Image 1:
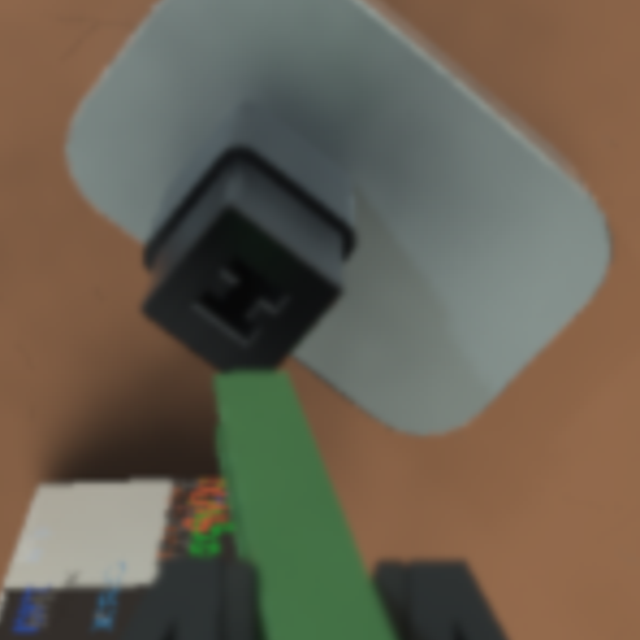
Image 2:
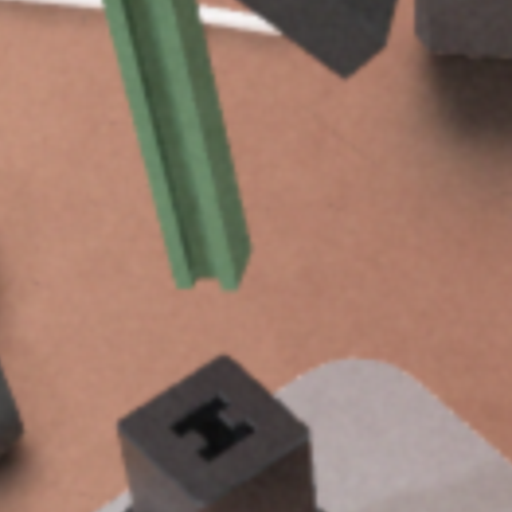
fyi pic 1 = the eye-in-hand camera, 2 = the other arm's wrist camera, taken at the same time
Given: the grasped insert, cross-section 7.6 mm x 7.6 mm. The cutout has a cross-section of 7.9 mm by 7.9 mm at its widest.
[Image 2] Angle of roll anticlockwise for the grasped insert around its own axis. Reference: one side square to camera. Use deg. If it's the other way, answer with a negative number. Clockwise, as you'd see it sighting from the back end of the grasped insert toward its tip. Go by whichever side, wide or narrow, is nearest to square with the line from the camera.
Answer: -22

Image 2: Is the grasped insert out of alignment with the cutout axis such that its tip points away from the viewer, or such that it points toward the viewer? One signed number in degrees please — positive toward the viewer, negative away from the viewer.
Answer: 9

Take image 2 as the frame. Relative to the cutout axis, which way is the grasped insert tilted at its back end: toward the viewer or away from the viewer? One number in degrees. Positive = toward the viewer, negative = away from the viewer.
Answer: -9

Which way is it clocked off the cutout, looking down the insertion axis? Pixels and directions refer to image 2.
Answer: Counterclockwise

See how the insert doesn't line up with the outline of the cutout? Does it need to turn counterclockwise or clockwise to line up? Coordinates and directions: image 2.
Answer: clockwise

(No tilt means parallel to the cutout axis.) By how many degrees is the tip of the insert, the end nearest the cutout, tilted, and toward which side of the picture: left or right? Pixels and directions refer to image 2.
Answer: 5° to the right

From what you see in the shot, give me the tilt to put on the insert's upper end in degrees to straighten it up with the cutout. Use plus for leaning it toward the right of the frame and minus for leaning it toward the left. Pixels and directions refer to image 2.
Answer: 5°

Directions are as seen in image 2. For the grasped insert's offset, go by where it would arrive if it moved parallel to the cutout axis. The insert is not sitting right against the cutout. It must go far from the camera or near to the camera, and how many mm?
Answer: Near to the camera, by 1.5 mm.

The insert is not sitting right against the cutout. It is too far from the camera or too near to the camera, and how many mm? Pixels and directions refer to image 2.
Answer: Too far from the camera, by 1.5 mm.
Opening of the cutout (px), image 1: x=241, y=300
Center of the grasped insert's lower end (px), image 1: x=251, y=406
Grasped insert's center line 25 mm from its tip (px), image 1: x=274, y=485
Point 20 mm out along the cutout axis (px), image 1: x=232, y=363
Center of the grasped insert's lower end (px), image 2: x=215, y=271
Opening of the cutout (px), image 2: x=213, y=426
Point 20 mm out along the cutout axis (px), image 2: x=197, y=321
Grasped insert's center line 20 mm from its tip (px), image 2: x=181, y=130
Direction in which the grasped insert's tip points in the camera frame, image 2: [0.10, 0.65, 0.75]
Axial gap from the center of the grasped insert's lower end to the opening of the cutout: 26.5 mm
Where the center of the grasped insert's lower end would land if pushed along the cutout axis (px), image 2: x=234, y=415
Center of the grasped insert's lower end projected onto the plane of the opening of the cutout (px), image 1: x=260, y=318

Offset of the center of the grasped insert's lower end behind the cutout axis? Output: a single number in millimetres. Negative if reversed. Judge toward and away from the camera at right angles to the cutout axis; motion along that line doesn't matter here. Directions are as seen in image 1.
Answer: 1.9

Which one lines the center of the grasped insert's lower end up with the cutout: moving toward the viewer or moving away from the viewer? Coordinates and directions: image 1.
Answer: Toward

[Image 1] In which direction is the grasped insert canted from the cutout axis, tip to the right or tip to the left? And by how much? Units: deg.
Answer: 6 degrees left
